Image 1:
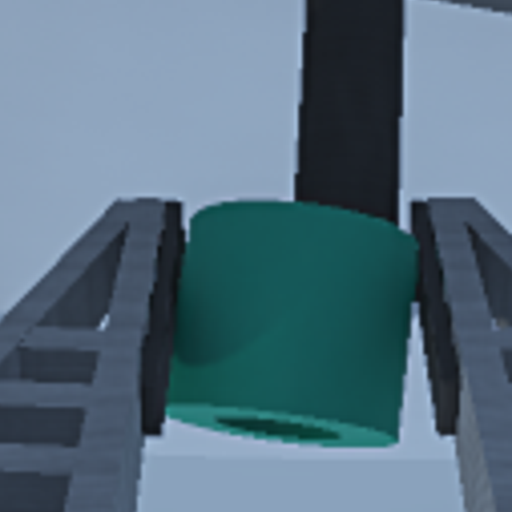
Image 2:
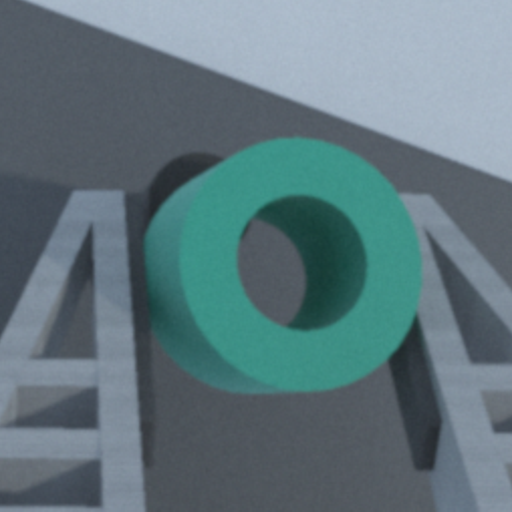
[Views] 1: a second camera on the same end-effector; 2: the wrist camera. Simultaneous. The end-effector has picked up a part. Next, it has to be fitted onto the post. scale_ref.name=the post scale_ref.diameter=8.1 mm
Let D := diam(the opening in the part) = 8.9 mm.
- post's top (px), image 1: (345, 225)
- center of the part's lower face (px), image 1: (305, 233)
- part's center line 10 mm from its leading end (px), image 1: (286, 368)
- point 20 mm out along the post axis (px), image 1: (333, 485)
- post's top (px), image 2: (200, 204)
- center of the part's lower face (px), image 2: (247, 278)
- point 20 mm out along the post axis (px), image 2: (247, 161)
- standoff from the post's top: 0.2 cm
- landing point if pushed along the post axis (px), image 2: (241, 281)
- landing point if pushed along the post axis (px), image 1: (306, 203)
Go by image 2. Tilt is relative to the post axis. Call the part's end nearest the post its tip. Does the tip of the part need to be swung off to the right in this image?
Yes.
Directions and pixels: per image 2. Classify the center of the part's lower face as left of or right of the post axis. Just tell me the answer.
right
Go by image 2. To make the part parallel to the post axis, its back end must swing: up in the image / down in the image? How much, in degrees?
up, 1 deg
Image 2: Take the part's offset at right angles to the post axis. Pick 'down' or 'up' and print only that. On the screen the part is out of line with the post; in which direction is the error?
down
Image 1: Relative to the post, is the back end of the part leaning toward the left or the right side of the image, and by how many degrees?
Toward the left side, 4 degrees
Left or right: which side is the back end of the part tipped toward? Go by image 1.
Left
